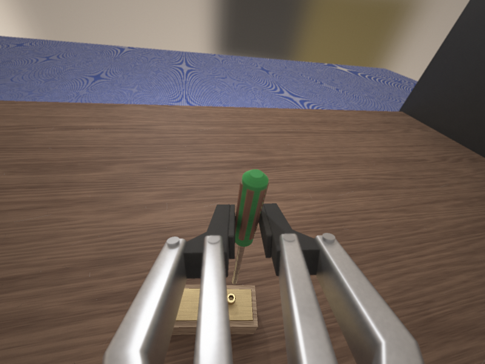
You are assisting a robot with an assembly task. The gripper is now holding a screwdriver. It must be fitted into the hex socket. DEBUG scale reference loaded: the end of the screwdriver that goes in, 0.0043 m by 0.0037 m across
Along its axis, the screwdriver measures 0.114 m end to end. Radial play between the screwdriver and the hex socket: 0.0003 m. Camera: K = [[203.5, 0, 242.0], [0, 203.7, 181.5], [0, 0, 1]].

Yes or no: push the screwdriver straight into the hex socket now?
Yes. It's lined up and straight, so push it straight in.
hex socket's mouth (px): [231, 297]
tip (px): [234, 282]
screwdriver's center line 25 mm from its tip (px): [237, 267]
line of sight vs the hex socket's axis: 19°
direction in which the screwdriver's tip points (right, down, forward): [-0.11, 0.74, 0.66]
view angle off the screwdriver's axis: 22°
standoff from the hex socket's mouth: 35 mm
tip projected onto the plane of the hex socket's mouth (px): [231, 297]
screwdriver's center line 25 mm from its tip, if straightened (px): [237, 267]
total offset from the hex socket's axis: 0 mm
